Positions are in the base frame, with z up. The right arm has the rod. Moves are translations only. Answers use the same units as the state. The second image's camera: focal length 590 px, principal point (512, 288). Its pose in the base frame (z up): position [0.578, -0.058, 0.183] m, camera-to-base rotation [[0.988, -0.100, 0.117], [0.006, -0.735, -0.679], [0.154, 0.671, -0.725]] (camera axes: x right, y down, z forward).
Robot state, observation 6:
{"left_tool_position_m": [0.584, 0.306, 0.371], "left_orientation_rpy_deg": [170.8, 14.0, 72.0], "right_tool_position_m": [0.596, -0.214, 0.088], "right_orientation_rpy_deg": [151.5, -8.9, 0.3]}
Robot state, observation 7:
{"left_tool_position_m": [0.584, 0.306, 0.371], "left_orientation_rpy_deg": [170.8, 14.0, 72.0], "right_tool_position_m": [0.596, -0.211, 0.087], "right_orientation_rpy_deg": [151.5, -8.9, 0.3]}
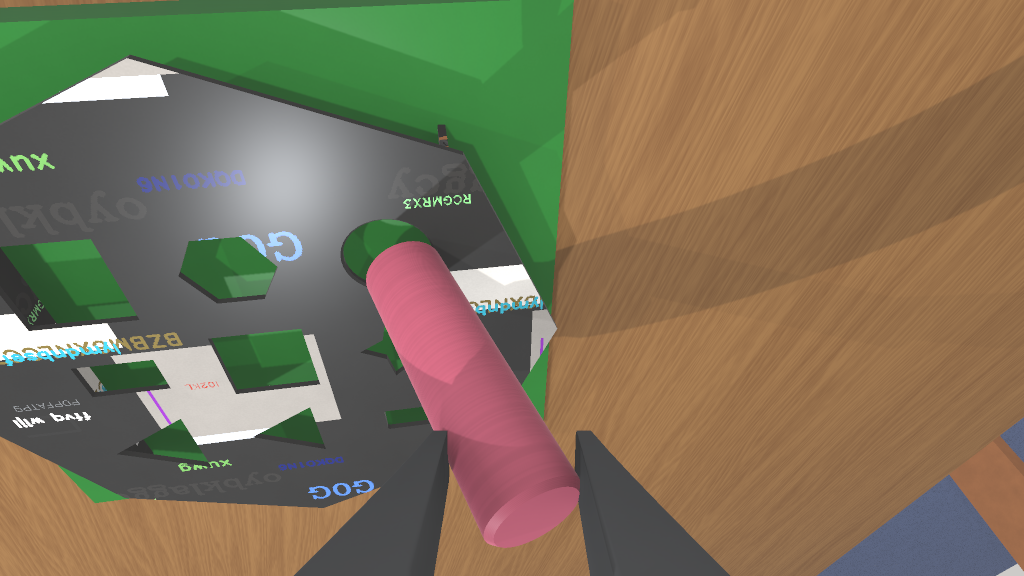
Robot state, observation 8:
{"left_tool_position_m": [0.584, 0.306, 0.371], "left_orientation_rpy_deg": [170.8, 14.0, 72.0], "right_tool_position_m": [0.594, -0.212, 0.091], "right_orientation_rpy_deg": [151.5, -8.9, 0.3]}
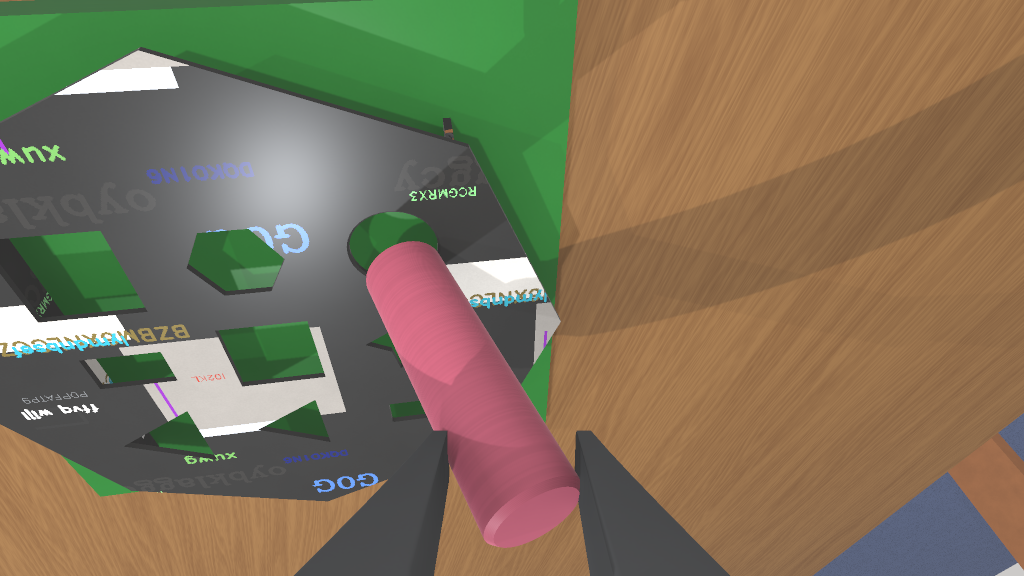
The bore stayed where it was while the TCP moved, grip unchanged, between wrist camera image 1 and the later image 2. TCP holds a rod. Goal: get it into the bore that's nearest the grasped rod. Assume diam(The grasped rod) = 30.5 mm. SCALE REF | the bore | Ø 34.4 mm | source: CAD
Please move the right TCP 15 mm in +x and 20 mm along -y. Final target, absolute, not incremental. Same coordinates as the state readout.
[0.609, -0.232, 0.091]
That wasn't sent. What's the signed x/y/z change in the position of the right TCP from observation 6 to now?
[-0.002, 0.002, 0.003]
